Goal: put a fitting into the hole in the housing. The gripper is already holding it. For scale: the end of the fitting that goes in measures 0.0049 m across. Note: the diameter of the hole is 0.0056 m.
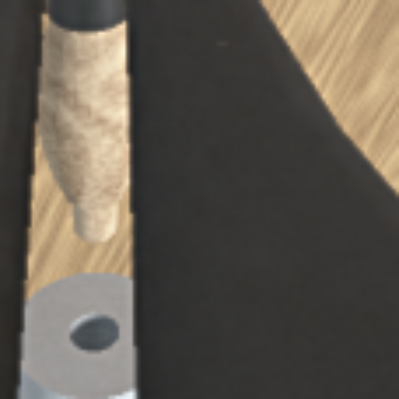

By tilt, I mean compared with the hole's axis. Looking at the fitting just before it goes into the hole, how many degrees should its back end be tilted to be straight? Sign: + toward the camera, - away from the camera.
-2°

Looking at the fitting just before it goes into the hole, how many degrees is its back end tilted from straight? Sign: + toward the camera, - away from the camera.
+2°

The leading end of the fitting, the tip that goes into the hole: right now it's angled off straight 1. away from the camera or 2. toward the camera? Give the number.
1

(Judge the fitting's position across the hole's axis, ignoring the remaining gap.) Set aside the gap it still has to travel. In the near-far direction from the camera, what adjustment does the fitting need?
Move it nearer the camera.

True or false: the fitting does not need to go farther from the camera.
True
